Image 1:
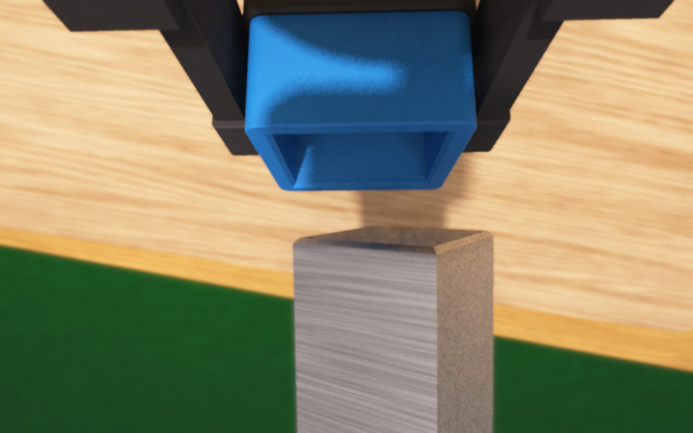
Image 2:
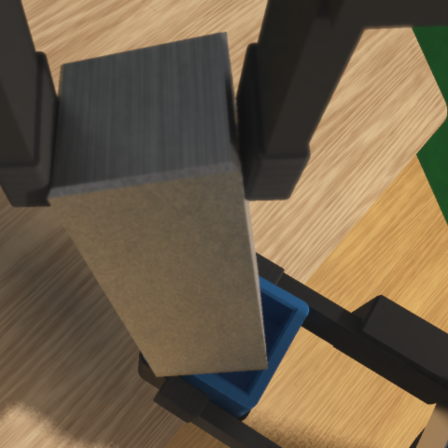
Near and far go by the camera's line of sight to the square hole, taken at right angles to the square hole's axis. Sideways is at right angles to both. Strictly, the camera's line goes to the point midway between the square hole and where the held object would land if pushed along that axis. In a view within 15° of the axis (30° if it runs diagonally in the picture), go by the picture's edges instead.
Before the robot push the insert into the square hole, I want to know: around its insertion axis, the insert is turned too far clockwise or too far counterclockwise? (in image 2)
Too far counterclockwise
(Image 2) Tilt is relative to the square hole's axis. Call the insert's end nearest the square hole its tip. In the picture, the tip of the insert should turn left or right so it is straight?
left
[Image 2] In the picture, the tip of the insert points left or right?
right
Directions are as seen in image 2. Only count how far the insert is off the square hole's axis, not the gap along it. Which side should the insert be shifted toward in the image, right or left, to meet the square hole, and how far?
Right, 5.6 mm
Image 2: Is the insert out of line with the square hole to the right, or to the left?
left
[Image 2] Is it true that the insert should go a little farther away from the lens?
Yes
